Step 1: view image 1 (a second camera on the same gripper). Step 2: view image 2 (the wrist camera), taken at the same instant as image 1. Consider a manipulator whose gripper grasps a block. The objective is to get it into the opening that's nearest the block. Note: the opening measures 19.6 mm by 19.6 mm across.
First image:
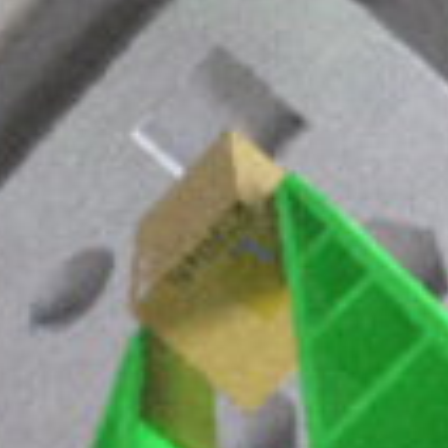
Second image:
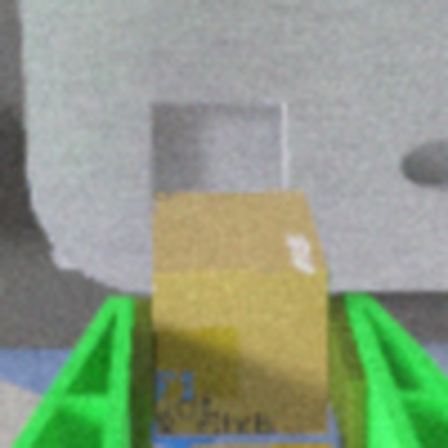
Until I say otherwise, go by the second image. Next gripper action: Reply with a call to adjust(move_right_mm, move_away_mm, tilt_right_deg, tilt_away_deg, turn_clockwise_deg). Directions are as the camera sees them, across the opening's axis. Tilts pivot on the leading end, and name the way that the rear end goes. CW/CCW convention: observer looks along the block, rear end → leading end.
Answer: adjust(0.0, 0.0, 0, 0, 0)
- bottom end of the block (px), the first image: (233, 219)
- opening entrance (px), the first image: (222, 129)
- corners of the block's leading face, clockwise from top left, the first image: (229, 123), (332, 215), (237, 313), (134, 224)
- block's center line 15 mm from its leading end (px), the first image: (238, 264)
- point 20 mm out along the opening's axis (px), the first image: (227, 170)
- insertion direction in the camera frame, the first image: [0.02, -0.17, 0.98]
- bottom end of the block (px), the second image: (229, 262)
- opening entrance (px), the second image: (218, 169)
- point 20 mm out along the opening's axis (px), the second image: (223, 211)
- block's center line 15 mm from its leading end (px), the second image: (235, 309)
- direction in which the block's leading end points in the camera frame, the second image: [0.02, -0.18, 0.98]
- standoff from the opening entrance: 39.9 mm
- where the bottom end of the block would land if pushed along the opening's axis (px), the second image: (218, 169)
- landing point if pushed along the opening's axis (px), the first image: (222, 129)
